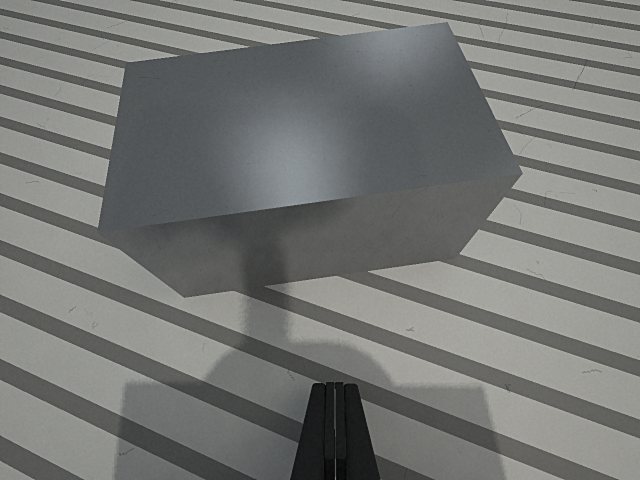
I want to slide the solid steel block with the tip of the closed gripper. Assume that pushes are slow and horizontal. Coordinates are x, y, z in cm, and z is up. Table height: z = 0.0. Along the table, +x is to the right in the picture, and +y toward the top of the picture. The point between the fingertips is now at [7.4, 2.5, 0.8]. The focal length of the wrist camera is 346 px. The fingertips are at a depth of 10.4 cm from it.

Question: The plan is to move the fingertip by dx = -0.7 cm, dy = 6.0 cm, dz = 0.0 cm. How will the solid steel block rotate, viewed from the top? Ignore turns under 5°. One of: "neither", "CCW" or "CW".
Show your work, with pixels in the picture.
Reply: The push goes from [334, 394] to [314, 221].
In the picture, it goes mostly up.
The center of mass is at [306, 169]. Projected to the push's height, it's at [309, 198].
The push's line passes through the center of mass.
Pushing up, through the center of mass, slides it with almost no turn.
Answer: neither

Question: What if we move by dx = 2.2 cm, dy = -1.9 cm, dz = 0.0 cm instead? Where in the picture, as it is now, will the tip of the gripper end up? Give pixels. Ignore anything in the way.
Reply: [415, 469]

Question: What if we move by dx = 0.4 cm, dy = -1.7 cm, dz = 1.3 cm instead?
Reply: [353, 466]

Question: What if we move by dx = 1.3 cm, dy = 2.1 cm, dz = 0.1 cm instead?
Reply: [372, 321]

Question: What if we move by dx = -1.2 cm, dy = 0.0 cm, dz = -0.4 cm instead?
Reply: [297, 394]
